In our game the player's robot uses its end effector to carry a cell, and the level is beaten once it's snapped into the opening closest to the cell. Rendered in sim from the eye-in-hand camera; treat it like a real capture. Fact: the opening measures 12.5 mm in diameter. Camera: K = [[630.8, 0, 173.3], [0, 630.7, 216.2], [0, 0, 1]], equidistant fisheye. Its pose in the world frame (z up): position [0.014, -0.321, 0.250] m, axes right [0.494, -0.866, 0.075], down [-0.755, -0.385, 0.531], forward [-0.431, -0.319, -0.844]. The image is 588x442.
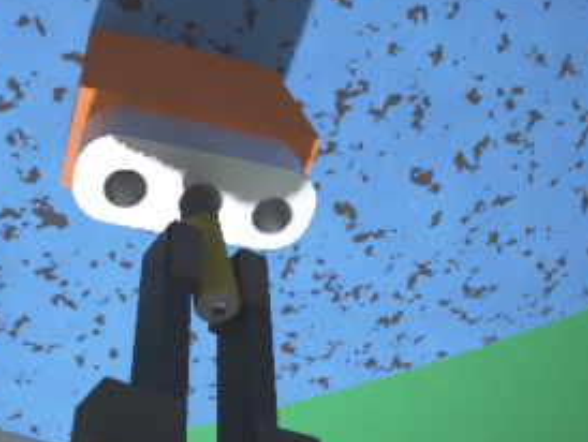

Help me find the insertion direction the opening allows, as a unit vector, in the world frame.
[0.00, 0.00, -1.00]
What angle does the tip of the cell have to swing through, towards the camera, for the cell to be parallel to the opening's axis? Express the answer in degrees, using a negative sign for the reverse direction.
-1
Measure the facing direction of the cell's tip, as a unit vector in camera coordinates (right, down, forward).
[-0.08, -0.54, 0.84]
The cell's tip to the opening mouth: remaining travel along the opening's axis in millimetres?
6.2 mm
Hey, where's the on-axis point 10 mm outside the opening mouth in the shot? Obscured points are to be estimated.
[205, 221]
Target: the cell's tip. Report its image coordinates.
[196, 204]
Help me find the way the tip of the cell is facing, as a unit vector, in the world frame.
[0.01, 0.01, -1.00]
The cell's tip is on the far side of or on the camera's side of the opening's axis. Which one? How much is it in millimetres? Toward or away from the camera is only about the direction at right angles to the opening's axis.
Camera's side, 3.8 mm
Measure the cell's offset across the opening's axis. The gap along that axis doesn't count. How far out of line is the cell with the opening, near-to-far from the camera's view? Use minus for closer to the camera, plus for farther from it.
-3.8 mm
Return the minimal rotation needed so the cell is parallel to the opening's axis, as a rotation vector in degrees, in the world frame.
[0, 0, 0]
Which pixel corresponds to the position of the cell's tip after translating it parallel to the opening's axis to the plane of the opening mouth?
[194, 193]
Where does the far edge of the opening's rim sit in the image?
[204, 220]
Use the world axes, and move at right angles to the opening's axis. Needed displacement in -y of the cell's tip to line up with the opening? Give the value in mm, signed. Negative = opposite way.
3.5
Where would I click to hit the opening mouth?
[201, 203]
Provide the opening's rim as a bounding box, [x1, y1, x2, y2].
[179, 184, 222, 221]
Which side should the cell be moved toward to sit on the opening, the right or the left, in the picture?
right
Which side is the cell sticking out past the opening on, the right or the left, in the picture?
left
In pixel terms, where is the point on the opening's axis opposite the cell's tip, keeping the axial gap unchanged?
[203, 214]
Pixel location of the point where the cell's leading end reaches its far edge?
[199, 218]
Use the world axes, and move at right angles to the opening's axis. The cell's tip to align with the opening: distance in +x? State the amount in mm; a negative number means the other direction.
-2.0
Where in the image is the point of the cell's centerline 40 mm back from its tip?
[215, 295]
